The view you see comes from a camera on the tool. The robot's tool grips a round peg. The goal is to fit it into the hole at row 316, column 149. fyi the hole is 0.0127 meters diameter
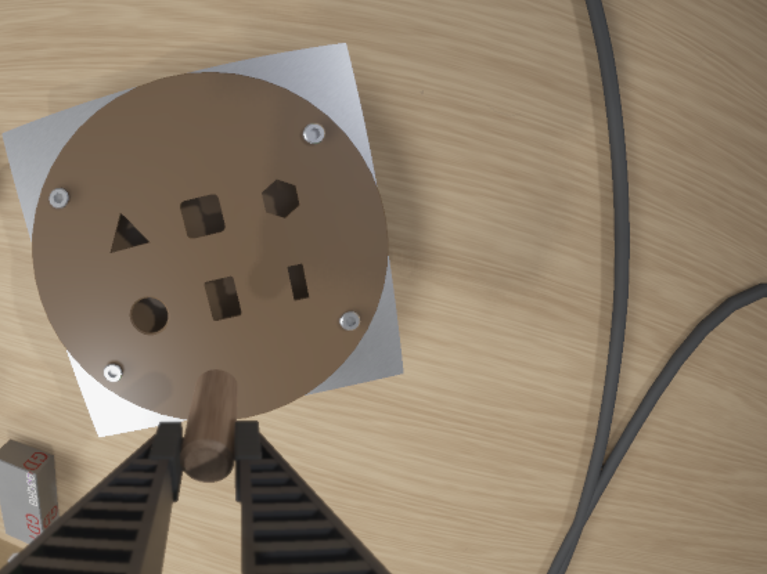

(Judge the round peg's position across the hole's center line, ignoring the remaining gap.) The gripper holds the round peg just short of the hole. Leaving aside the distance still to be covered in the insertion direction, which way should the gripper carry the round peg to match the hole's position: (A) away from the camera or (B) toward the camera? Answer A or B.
B
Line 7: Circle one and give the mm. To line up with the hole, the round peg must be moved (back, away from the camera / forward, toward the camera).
Forward, toward the camera, 1.8 mm
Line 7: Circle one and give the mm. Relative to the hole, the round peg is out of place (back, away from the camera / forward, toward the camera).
Back, away from the camera, 1.8 mm
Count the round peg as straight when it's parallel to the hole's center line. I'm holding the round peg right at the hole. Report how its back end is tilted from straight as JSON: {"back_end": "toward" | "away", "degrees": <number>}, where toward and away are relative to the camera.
{"back_end": "away", "degrees": 5}
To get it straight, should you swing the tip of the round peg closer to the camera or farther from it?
farther
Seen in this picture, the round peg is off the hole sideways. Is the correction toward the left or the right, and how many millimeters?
Toward the left, 26.2 mm
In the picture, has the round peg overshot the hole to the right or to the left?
It has overshot to the right.
